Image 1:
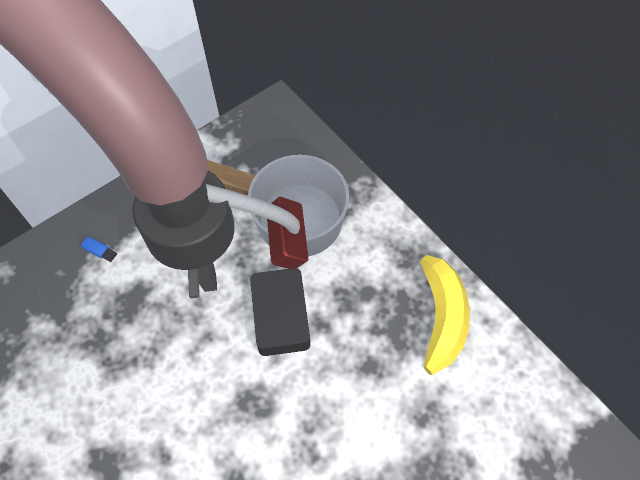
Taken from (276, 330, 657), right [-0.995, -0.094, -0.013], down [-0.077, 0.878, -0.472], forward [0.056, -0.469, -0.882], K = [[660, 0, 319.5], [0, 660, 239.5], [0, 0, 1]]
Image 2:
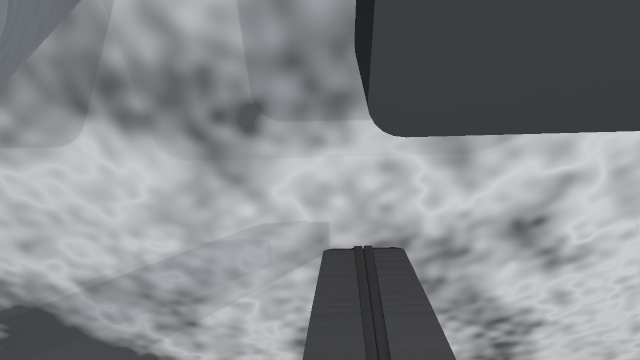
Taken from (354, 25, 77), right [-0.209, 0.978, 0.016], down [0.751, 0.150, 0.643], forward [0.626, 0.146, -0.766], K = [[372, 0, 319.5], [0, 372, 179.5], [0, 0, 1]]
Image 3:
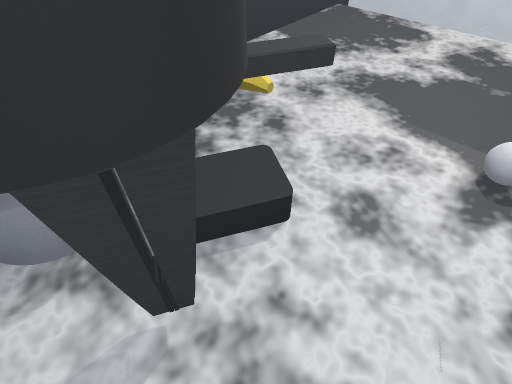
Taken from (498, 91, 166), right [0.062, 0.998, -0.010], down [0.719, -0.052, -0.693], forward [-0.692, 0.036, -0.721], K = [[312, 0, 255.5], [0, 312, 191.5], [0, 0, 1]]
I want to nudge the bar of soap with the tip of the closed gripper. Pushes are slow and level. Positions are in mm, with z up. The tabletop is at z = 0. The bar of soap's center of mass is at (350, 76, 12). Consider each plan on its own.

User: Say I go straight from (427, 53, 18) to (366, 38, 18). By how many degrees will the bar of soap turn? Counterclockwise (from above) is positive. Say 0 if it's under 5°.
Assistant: -23

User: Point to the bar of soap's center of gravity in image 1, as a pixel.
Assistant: (280, 311)

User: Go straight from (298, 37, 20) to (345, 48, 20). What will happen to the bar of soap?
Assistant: It slides, and turns counterclockwise by about 20° (seen from above).

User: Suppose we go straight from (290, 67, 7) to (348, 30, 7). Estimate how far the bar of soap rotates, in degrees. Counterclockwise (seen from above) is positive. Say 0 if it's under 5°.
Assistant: 23

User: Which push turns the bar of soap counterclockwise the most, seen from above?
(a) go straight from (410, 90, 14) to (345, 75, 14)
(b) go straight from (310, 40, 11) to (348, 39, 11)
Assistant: (b)

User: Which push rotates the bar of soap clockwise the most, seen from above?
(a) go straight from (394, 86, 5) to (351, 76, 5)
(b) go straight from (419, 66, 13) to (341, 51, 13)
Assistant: (b)

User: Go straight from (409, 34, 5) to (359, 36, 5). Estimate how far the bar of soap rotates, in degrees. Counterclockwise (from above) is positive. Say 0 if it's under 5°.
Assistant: -29

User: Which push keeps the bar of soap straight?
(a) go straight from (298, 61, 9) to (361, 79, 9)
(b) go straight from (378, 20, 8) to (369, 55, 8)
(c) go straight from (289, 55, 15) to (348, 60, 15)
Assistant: (a)
